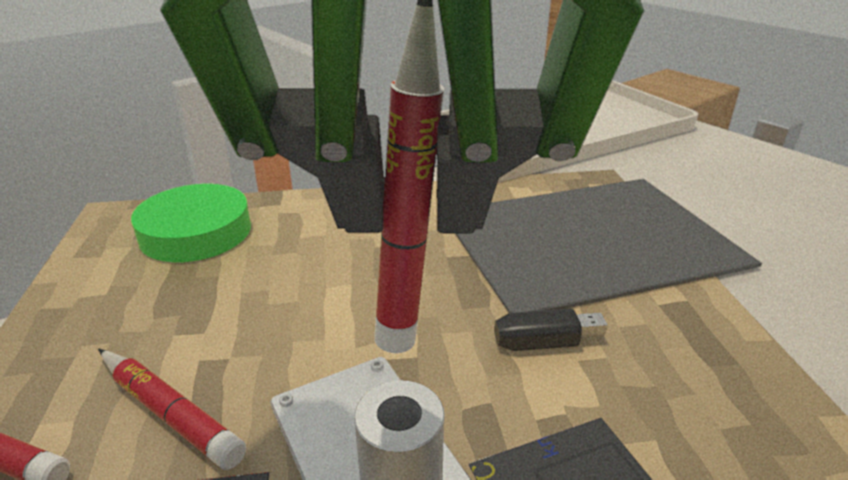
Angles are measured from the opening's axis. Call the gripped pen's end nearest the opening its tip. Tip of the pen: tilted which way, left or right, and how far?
5° to the left
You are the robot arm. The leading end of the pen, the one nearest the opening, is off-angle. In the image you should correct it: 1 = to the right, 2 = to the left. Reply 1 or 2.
1
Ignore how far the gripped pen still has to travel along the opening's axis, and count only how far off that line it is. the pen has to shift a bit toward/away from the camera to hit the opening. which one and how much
toward, 2.7 mm
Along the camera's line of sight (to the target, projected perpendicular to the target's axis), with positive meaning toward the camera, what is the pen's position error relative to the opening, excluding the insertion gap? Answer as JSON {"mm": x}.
{"mm": -2.7}
